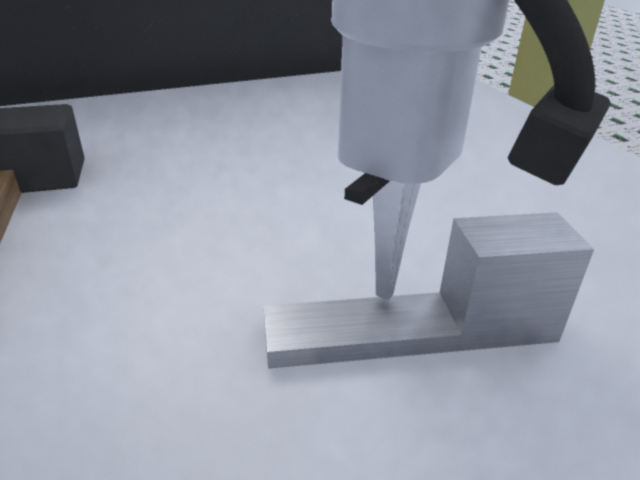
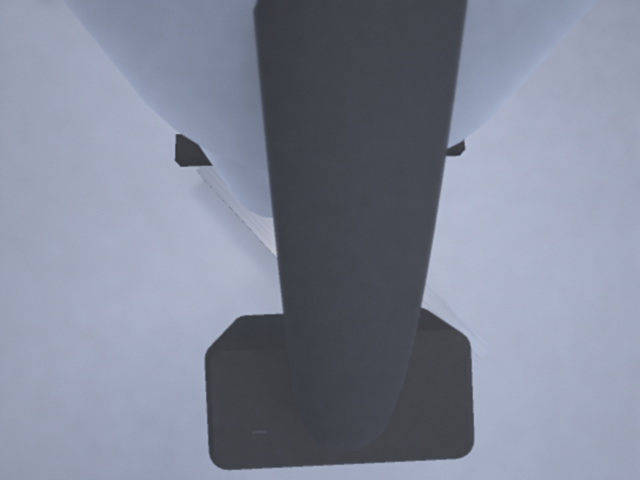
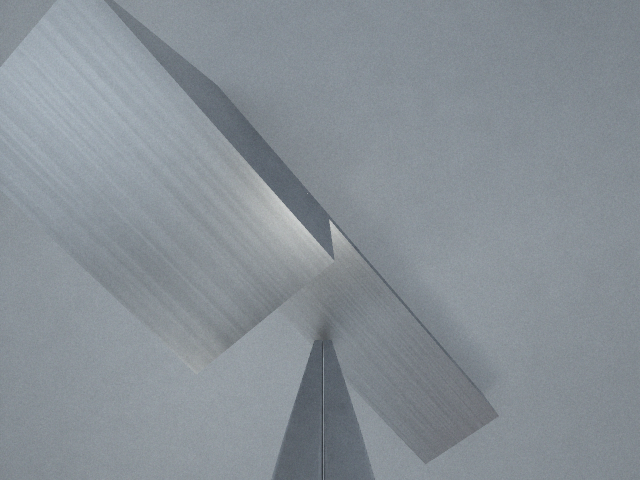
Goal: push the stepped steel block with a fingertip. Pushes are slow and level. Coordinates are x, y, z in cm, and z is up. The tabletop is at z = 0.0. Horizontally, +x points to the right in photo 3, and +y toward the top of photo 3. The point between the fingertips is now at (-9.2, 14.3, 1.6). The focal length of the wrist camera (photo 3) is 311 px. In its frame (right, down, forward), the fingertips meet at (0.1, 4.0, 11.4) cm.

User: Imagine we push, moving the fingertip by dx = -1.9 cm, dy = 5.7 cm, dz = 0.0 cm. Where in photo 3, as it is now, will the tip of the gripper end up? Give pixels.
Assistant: (265, 190)

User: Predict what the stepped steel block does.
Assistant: It slides along with almost no turn.

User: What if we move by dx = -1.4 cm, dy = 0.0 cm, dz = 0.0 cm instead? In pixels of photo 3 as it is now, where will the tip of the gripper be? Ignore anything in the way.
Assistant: (285, 348)

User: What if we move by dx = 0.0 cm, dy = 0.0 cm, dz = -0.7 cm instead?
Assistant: (324, 338)
